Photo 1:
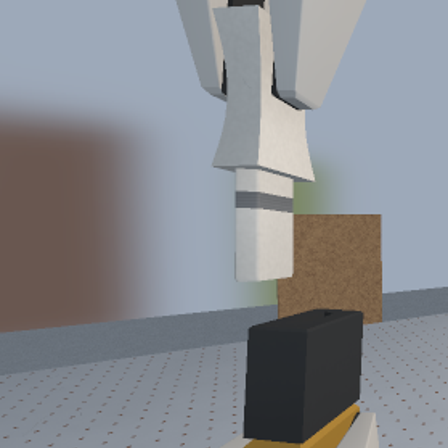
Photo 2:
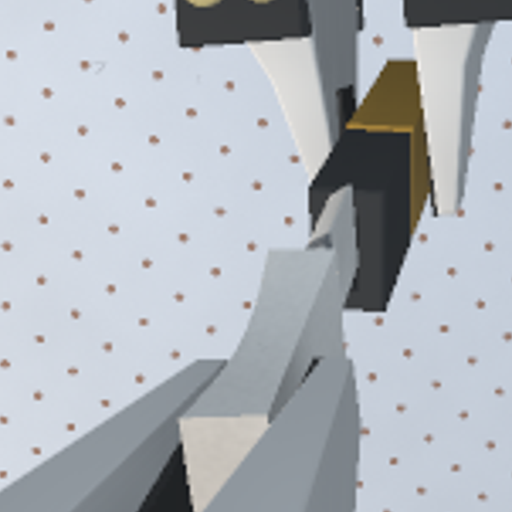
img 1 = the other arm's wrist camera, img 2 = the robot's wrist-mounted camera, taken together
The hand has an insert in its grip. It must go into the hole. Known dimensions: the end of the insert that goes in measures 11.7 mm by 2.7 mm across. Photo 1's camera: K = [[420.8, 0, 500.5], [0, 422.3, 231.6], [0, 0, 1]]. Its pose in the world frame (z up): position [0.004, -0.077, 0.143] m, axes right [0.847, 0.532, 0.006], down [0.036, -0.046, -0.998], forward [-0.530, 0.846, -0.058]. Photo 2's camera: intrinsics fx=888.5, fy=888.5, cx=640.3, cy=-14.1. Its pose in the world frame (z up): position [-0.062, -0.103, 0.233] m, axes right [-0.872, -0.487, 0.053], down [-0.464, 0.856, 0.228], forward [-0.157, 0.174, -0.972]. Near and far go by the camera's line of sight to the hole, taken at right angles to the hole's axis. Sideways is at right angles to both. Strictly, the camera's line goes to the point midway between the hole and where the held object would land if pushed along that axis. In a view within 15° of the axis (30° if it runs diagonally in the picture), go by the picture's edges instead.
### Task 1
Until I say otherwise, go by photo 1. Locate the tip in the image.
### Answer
[268, 278]
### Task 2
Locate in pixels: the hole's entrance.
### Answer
[312, 317]
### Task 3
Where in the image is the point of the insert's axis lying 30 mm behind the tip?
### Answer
[269, 86]
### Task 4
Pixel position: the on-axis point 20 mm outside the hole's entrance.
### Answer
[318, 203]
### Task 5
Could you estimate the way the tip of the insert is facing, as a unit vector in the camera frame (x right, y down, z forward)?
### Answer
[0.02, 1.00, -0.03]
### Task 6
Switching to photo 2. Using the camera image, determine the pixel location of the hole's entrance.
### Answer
[347, 253]
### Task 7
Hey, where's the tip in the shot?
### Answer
[344, 224]
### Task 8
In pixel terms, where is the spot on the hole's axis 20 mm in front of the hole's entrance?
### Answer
[296, 359]
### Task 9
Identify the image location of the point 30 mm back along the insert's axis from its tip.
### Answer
[266, 412]
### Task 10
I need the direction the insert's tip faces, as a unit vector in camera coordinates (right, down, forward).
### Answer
[-0.08, -0.31, 0.95]
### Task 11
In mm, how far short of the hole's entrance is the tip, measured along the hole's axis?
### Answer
7.4 mm
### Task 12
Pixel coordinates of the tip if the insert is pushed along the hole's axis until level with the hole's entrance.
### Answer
[360, 192]
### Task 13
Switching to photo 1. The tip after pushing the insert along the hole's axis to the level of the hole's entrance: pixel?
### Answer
[266, 327]
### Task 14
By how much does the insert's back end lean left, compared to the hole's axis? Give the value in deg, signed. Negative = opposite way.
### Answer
2.5
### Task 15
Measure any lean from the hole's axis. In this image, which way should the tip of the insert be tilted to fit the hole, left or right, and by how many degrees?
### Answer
Left, 2.5 degrees
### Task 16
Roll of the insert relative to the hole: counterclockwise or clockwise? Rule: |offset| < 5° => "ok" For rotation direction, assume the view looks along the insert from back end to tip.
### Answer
ok
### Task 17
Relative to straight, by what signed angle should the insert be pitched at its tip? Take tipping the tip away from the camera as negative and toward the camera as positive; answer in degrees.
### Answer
-1.7°
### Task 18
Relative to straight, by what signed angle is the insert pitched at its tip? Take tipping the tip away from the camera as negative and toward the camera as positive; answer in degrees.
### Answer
+1.7°
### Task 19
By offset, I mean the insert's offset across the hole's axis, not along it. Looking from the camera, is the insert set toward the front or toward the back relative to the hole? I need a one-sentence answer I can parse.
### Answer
It is set toward the front.
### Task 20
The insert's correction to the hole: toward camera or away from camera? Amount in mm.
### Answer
Away from camera, 6.7 mm.
